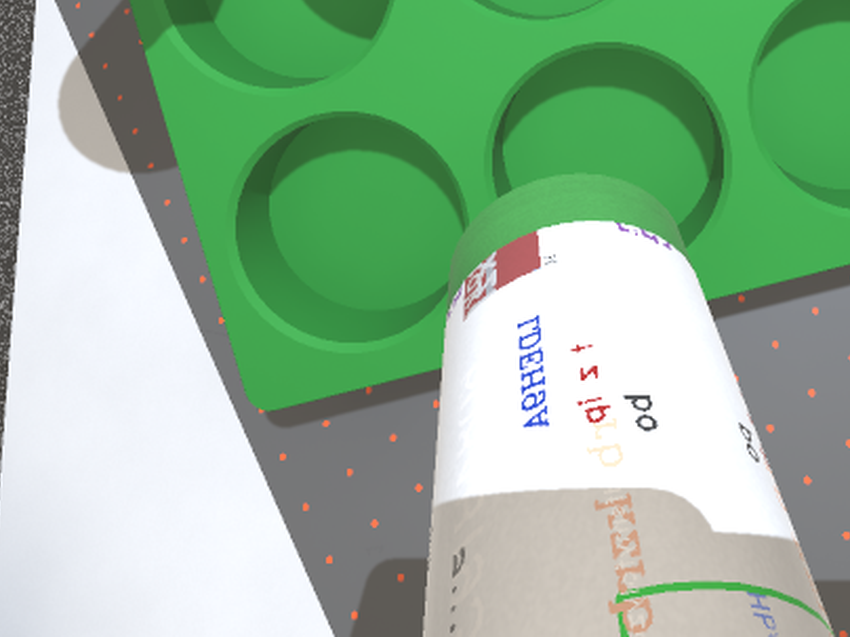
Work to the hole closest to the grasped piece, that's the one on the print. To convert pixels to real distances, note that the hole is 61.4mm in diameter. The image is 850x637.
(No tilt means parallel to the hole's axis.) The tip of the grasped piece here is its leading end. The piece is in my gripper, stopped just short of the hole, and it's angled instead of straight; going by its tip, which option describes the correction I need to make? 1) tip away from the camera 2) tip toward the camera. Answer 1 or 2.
1
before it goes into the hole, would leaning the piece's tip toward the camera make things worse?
yes
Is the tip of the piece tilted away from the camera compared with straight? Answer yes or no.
no
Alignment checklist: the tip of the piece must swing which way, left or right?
right
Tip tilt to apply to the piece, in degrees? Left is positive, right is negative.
-12°
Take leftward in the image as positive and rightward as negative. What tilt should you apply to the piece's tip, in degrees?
-12°
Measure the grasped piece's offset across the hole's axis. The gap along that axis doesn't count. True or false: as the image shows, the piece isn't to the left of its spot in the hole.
False
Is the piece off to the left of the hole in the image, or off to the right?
It's off to the left.
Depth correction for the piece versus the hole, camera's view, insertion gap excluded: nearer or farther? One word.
nearer
